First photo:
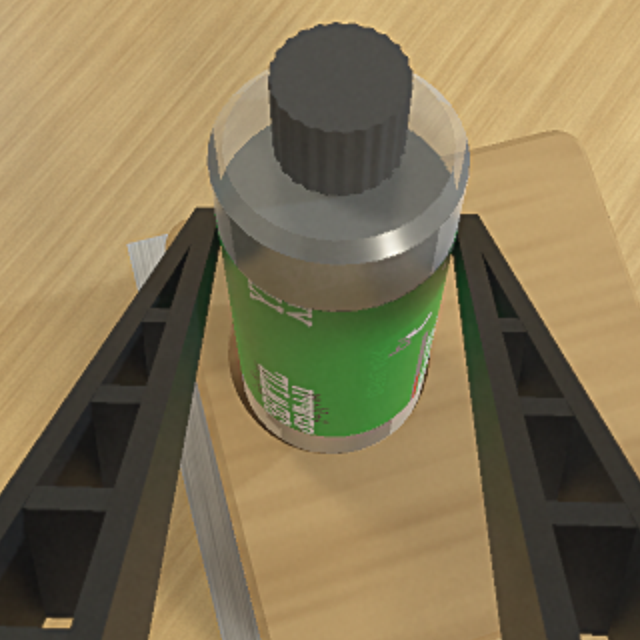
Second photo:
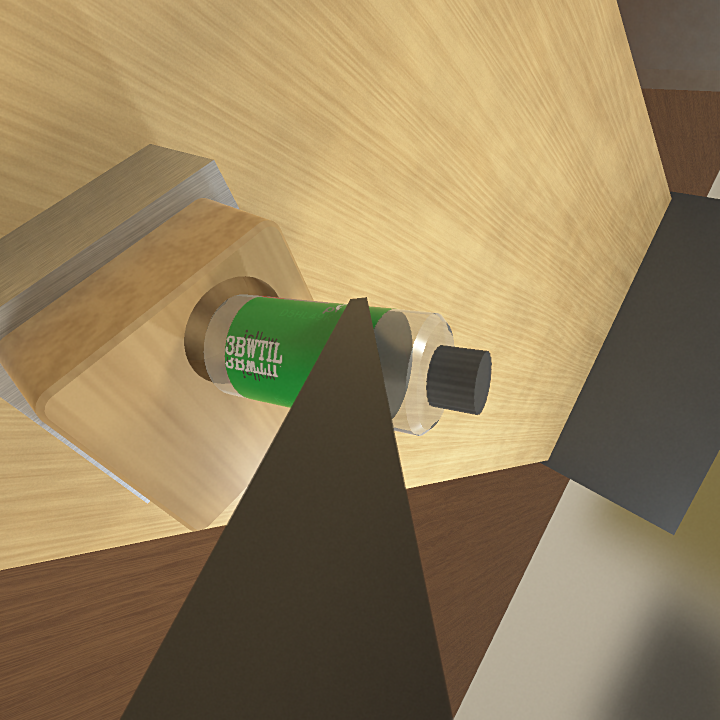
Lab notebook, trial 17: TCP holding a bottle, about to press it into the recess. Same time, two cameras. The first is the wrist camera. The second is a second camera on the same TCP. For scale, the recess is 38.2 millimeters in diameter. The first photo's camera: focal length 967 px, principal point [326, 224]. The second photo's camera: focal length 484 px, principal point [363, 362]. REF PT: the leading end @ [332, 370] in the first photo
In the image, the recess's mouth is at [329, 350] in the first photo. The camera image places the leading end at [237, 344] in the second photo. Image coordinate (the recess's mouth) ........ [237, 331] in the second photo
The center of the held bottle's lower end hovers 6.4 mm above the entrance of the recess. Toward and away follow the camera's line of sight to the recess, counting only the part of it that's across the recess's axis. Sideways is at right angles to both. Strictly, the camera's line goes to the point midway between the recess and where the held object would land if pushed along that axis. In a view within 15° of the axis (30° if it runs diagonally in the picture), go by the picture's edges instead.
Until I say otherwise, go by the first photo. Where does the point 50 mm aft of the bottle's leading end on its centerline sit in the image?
[336, 220]
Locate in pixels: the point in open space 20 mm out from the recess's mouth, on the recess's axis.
[343, 335]
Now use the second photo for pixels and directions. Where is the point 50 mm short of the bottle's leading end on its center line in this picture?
[375, 366]
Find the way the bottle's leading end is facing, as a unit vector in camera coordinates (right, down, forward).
[-0.88, -0.14, 0.45]
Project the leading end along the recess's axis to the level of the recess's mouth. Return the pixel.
[226, 337]
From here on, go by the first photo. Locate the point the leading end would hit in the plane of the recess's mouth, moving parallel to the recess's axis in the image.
[328, 374]
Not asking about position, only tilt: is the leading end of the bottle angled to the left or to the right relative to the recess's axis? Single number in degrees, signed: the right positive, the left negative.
5
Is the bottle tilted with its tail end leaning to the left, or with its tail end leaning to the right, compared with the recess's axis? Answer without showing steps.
Left
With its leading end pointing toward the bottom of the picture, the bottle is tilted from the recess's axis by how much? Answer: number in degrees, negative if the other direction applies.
18
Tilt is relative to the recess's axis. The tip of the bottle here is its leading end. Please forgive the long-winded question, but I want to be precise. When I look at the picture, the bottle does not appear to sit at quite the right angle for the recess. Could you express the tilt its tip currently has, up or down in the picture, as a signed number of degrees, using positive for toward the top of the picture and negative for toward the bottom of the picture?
-18°
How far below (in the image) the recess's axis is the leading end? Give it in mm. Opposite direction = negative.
4.5
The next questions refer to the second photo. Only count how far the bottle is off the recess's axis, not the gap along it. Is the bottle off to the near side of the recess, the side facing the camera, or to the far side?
near
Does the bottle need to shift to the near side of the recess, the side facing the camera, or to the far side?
far
